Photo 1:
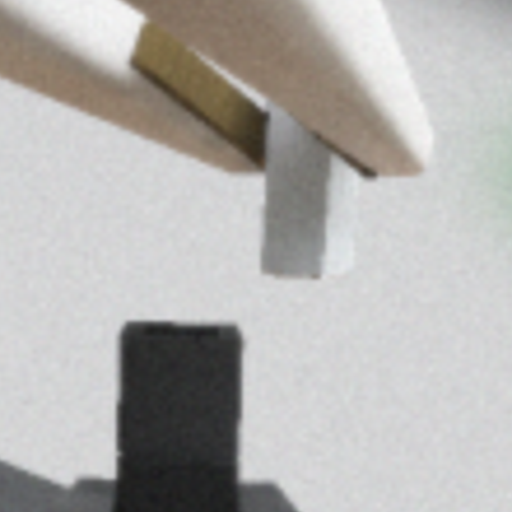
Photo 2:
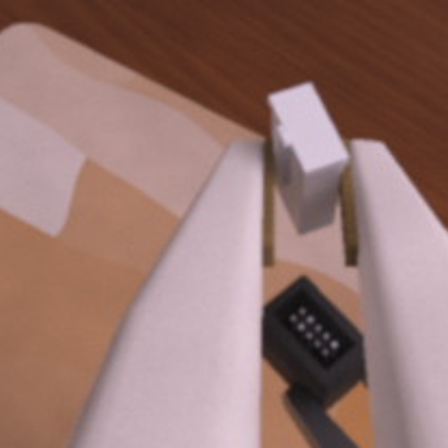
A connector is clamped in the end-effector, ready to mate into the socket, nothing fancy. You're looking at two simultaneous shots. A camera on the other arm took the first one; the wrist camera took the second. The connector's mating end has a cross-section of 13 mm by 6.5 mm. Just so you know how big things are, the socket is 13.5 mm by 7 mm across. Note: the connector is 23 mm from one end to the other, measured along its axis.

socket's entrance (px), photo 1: x=181, y=329
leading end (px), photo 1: x=307, y=275
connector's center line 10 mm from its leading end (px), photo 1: x=313, y=178
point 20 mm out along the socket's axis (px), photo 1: x=187, y=109
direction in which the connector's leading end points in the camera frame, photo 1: [-0.05, 0.99, 0.14]
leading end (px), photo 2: x=301, y=199
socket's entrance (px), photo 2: x=314, y=328
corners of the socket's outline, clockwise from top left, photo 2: x=271, y=313, x=302, y=287, x=357, y=343, x=326, y=370
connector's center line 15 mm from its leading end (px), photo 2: x=305, y=154
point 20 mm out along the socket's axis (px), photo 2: x=319, y=284
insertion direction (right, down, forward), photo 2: [-0.03, 0.53, 0.85]
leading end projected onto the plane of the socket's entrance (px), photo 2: x=300, y=211
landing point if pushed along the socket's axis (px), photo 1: x=305, y=319

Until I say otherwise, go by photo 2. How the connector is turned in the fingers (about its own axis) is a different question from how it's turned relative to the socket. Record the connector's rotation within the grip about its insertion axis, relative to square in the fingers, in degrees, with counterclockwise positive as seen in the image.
+22°

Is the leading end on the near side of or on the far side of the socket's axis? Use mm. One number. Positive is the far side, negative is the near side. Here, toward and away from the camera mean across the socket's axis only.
21.7

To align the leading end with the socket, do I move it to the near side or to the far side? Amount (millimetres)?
21.7 mm to the near side

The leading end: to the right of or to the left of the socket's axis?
left

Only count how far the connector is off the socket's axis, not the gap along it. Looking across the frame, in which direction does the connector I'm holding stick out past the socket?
To the left.

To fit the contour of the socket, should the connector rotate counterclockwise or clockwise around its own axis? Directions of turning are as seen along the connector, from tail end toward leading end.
counterclockwise

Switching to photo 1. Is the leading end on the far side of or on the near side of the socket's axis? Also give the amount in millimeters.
18.4 mm to the far side

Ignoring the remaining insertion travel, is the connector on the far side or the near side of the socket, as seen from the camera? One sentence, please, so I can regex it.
It is on the far side.
